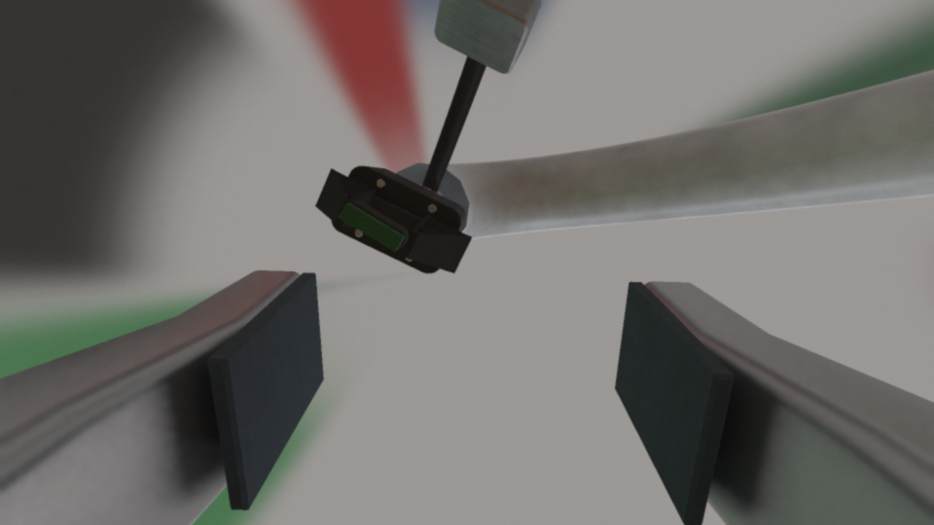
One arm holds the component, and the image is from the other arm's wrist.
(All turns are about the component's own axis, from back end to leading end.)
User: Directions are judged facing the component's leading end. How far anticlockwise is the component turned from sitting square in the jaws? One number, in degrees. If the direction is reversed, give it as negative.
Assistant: -5.8

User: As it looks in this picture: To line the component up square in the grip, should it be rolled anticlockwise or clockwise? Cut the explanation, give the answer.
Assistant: anticlockwise
